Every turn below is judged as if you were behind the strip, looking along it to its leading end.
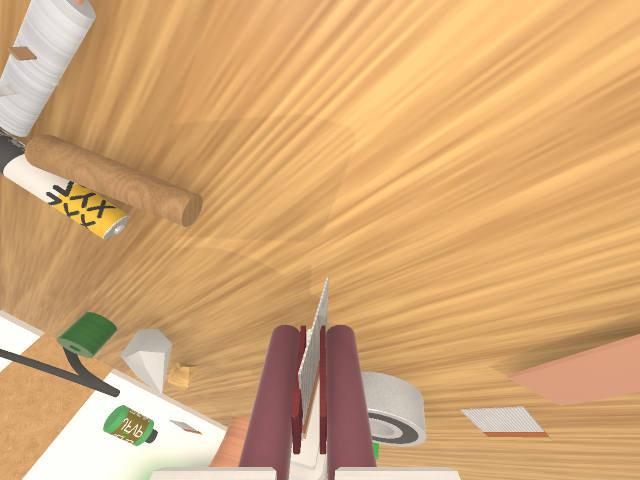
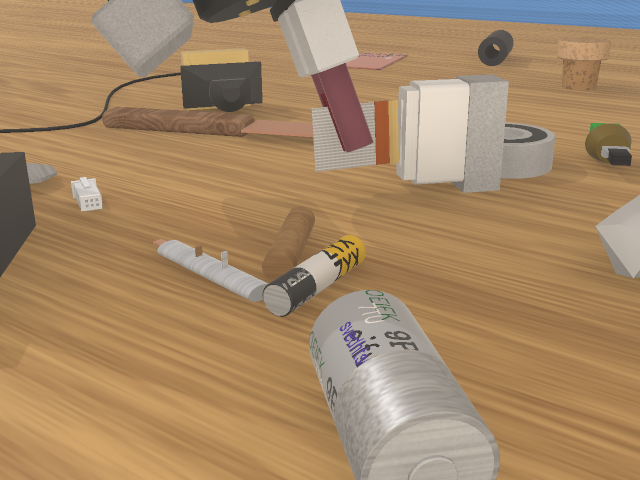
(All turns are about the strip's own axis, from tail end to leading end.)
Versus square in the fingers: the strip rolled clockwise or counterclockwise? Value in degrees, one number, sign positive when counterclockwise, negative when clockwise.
-13
